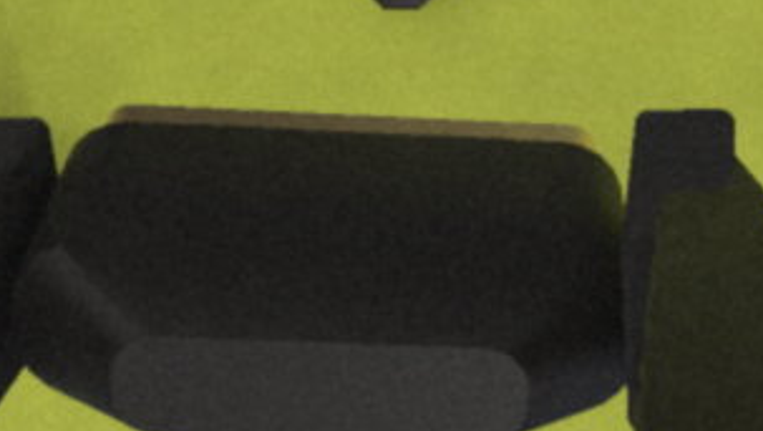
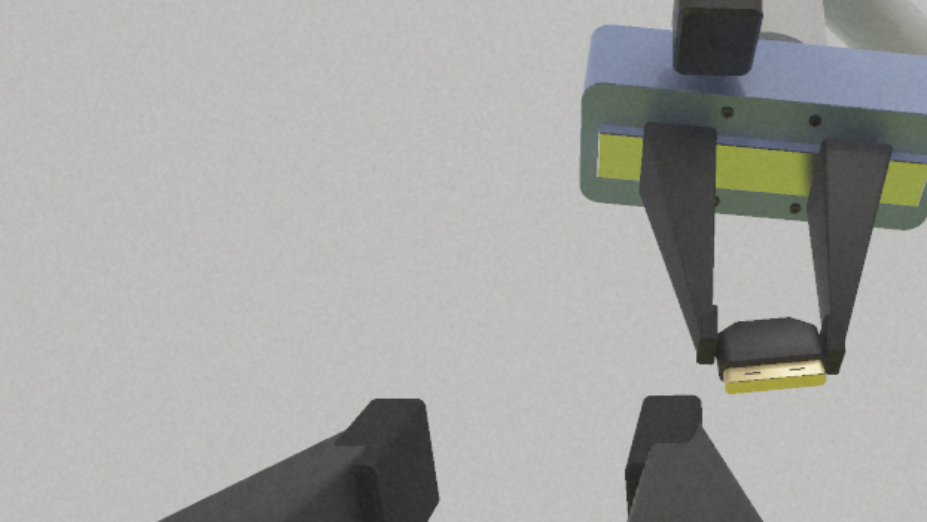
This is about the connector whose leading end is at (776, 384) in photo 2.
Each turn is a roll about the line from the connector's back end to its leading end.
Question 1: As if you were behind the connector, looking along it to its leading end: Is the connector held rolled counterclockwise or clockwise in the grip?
Clockwise
